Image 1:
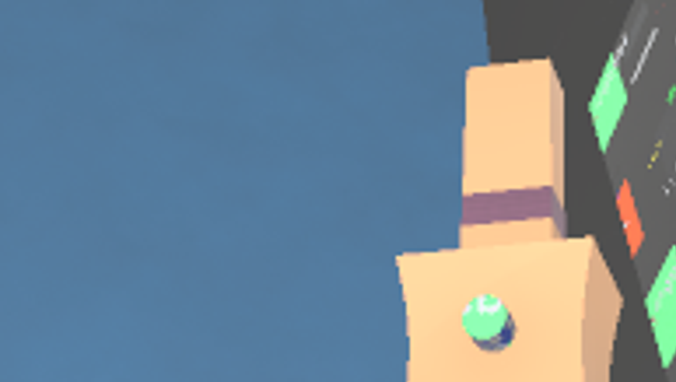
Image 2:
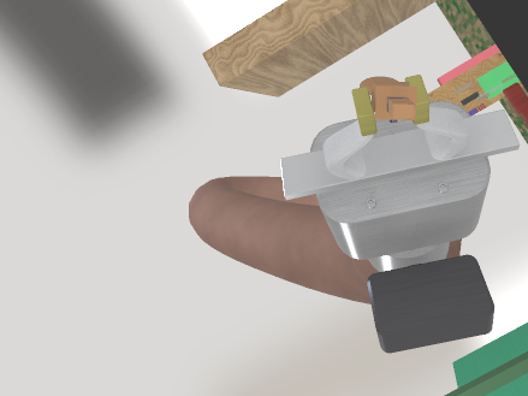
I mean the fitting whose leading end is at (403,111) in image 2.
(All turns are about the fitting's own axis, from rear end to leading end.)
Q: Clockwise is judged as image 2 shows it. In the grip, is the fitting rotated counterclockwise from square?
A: No
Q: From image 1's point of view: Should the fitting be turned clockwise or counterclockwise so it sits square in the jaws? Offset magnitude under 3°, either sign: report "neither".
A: Clockwise
